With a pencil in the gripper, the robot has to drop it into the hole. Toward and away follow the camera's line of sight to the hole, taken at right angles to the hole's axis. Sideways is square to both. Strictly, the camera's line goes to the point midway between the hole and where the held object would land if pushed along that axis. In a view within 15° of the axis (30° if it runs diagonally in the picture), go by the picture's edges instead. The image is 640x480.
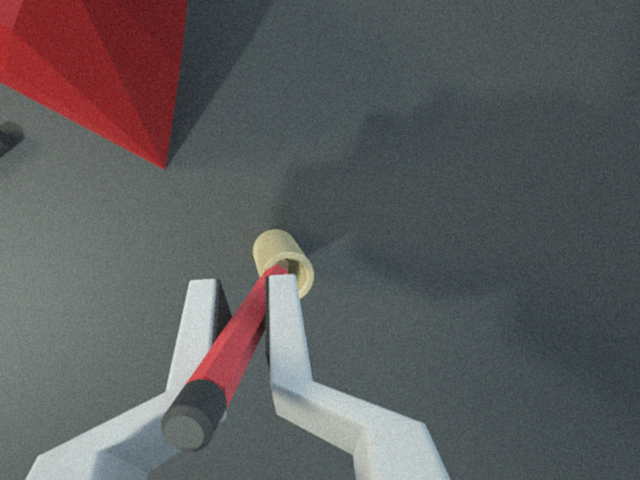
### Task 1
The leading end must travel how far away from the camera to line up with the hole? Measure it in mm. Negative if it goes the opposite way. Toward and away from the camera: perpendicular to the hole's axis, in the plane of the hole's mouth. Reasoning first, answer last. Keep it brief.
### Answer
Leading end at (287, 258), hole at (288, 278)
Gap along the axis ≈ 1.2 mm
Pushed straight in, it lands at (286, 258)
Its miss has a component of 18.5 px closer to the camera
Scale that way ≈ 2.76 px/mm
Offset = 18.5 / 2.76 = 6.7 mm
=> 6.7
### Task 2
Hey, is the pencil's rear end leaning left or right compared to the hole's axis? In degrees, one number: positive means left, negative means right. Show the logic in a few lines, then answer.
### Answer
Leading end at (287, 258)
50 mm back along its center line: (248, 323)
If it were straight, that would be at (321, 321)
The difference has a component of 65.5 px left
At about 4.53 px/mm, that's 65.5 / 4.53 = 14.5 mm
Its rear end leans asin(14.5 / 50) = 17° that way, so its leading end points right
=> 17
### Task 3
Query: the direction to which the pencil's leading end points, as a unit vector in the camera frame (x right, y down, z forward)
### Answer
[0.09, -0.24, 0.97]
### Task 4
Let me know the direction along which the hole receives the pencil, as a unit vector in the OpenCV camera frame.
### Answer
[-0.23, -0.24, 0.95]
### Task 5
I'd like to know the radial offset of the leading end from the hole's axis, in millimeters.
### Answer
7.2
